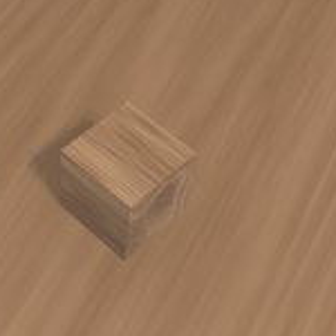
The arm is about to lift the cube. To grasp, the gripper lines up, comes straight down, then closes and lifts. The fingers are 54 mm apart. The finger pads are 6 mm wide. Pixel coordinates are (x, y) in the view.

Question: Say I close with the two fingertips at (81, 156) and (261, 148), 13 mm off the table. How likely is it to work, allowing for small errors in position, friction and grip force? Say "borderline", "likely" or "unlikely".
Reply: unlikely
